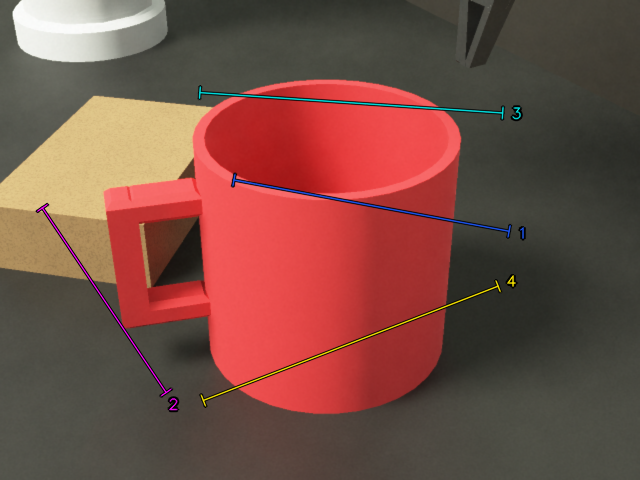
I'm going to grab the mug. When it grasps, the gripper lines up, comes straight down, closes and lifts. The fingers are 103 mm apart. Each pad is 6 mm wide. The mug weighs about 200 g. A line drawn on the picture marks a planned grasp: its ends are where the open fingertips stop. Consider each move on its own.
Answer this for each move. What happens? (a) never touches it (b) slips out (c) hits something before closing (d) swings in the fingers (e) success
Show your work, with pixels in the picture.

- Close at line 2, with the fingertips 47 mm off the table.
Open fingertips: (42, 207) and (166, 392)
Way in: clear.
Between the pads: nothing. They close 7 mm to the side of it.
Answer: a

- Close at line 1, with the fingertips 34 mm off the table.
Open fingertips: (233, 180) and (509, 231)
Way in: clear.
The fingers overlap it by 44 mm from their tips.
They meet a corner or a slope.
That's too steep for friction to hold.
Answer: b
